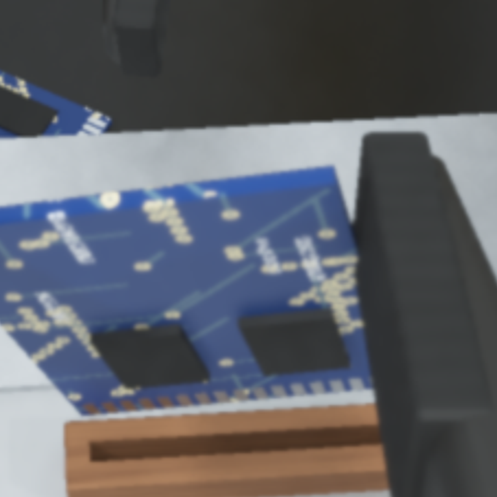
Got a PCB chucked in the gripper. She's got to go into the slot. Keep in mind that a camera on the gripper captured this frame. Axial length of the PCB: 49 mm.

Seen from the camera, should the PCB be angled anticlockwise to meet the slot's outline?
Yes

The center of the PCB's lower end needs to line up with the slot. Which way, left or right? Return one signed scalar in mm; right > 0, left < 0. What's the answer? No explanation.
1

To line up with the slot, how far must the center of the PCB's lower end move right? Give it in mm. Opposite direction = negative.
1

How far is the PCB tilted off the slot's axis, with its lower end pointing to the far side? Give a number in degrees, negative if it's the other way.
10
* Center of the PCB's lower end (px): x=236, y=395
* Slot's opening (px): x=244, y=442
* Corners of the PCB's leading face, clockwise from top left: x=82, y=402, x=396, y=372, x=398, y=387, x=82, y=417
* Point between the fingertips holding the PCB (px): x=143, y=192
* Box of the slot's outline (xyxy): [89, 423, 400, 462]
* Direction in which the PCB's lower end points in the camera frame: [0.24, 0.49, 0.84]
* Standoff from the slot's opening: 12 mm
